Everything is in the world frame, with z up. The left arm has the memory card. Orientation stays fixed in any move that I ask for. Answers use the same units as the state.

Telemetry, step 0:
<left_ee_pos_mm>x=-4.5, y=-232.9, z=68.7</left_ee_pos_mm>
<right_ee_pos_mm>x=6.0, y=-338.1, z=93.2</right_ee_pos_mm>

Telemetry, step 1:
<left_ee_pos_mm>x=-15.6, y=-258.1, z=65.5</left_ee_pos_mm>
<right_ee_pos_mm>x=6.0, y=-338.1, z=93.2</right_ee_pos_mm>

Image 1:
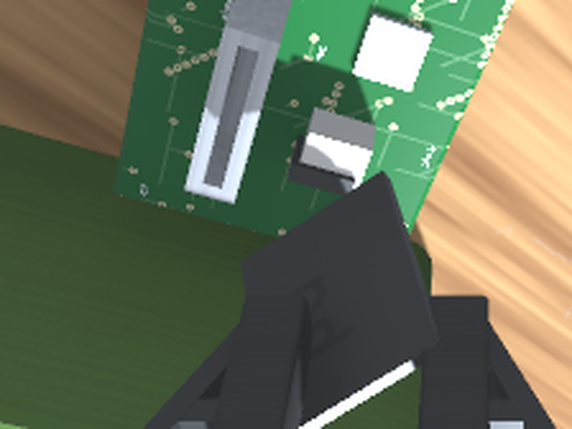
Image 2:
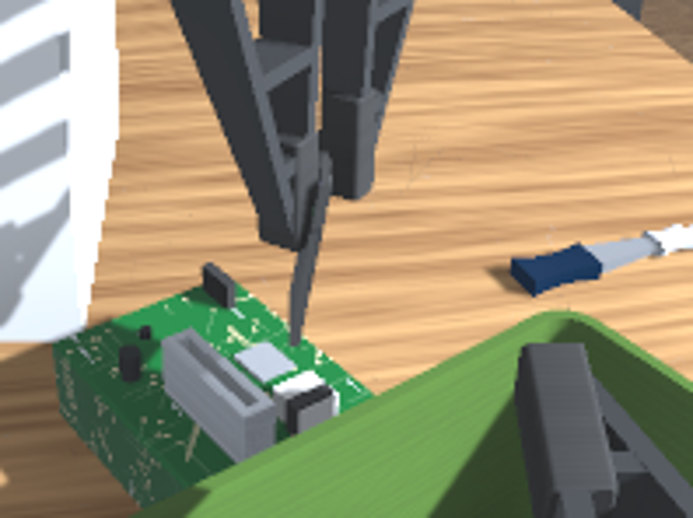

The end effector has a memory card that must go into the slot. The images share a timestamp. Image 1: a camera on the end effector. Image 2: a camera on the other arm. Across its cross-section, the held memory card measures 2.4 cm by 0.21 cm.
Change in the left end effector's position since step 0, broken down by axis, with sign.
x=-11.1, y=-25.2, z=-3.2
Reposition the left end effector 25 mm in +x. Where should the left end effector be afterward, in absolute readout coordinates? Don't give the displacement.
x=9.4, y=-258.1, z=65.5
